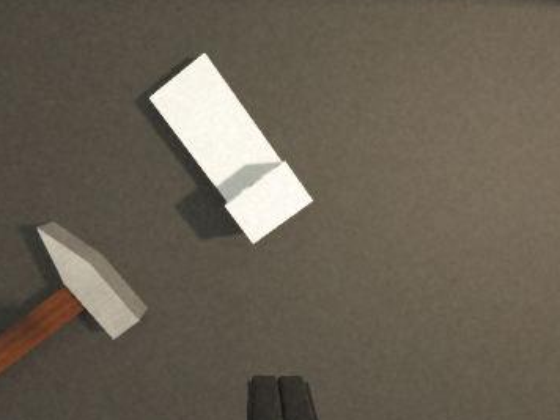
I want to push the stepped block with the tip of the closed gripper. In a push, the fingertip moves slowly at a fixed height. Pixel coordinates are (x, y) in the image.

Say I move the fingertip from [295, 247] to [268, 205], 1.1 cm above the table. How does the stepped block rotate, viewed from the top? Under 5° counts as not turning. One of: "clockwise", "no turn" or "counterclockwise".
no turn
